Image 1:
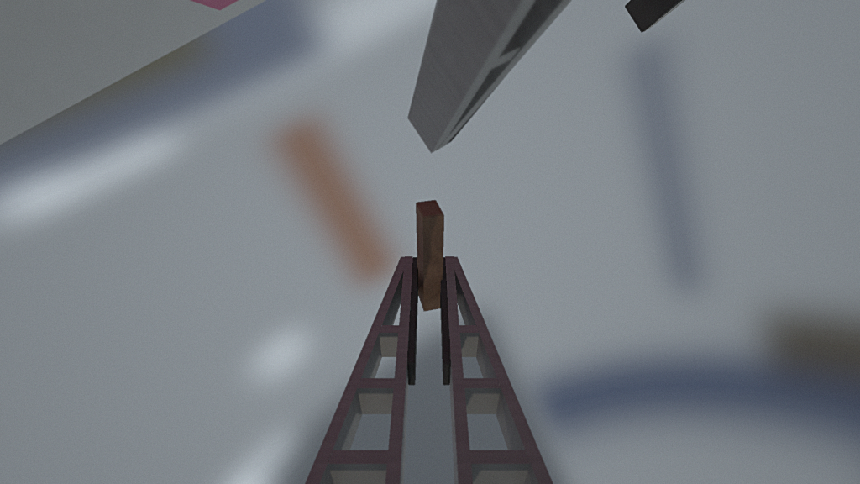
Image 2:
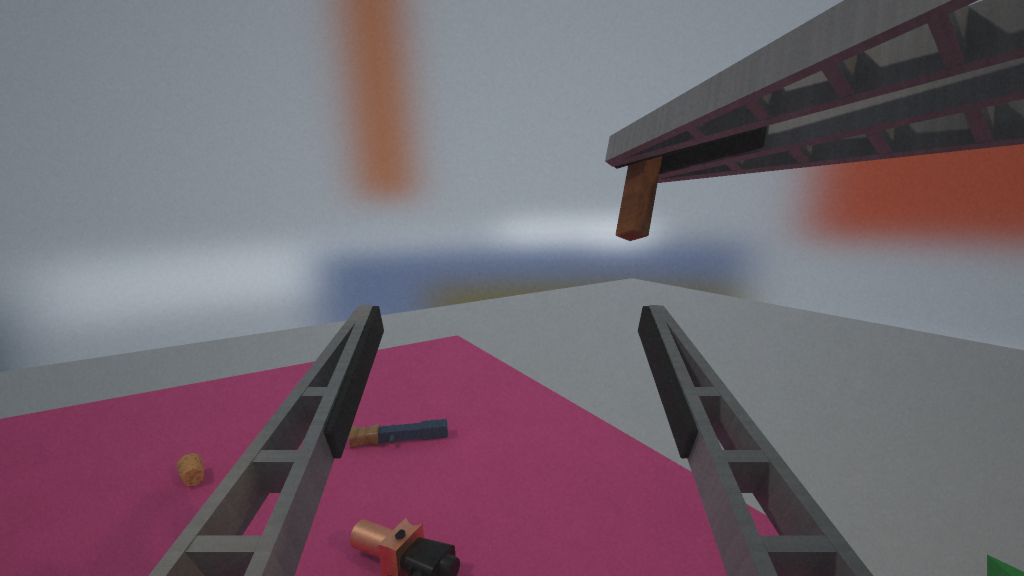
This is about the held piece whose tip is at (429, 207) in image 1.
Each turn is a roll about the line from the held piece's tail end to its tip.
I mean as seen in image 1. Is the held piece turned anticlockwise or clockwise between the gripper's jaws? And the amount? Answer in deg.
14.3 degrees anticlockwise
